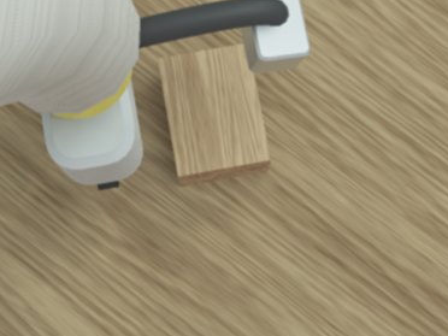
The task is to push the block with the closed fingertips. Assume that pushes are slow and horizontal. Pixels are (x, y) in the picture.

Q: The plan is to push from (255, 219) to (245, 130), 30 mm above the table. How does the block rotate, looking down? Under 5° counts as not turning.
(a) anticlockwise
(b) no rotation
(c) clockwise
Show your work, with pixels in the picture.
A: In the picture, it goes mostly up.
The center of mass is at (214, 116). Projected to the push's height, it's at (213, 112).
The push's line passes right of the center of mass.
Pushing up, right of the center of mass, turns it counterclockwise.
Answer: a
